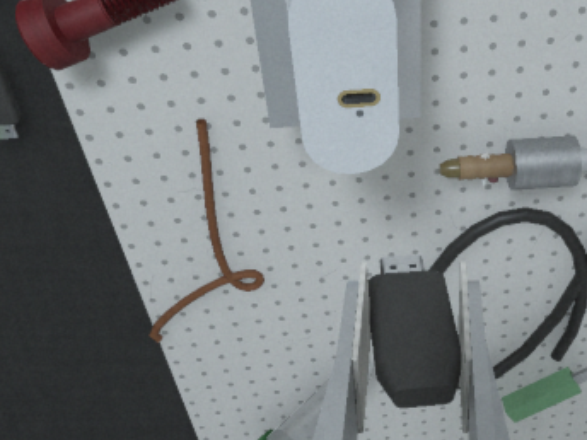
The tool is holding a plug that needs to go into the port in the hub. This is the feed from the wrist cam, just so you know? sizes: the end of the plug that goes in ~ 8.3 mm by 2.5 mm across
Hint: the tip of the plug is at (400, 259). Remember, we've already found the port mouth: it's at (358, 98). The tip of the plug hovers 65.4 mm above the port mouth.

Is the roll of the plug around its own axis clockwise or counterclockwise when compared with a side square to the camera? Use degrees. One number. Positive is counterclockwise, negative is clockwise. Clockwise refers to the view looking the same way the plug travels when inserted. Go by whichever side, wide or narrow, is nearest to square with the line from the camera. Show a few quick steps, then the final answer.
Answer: Across its tip, its midline runs from (379, 261) to (422, 258)
Square to the camera, that would run from (379, 263) to (422, 256)
So it's rolled about 8° clockwise
Final answer: -8
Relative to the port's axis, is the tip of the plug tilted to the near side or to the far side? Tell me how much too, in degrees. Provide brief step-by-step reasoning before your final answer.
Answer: If it were straight, the plug would be seen about 43° from end-on
It's seen about 43° from end-on
Its tail end leans 43 - 43 = 0°
Final answer: 0°
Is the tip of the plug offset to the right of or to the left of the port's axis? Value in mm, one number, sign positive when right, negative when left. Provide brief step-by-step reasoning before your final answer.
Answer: Tip at (400, 259), port at (358, 98)
Gap along the axis ≈ 65.4 mm
Pushed straight in, it lands at (370, 84)
Its miss has a component of 13.6 px right
Scale that way ≈ 3.99 px/mm
Offset = 13.6 / 3.99 = 3.4 mm
Final answer: +3.4
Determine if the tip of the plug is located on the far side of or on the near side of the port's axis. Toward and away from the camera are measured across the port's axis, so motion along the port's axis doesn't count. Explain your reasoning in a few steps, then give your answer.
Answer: Tip at (400, 259), port at (358, 98)
Gap along the axis ≈ 65.4 mm
Pushed straight in, it lands at (370, 84)
Its miss has a component of 12.3 px to the near side
Scale that way ≈ 3.52 px/mm
Offset = 12.3 / 3.52 = 3.5 mm
Final answer: near side
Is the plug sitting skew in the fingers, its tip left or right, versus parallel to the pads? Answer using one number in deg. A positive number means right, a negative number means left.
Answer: -8
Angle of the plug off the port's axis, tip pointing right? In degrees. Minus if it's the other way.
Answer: 0
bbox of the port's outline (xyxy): [341, 92, 376, 104]
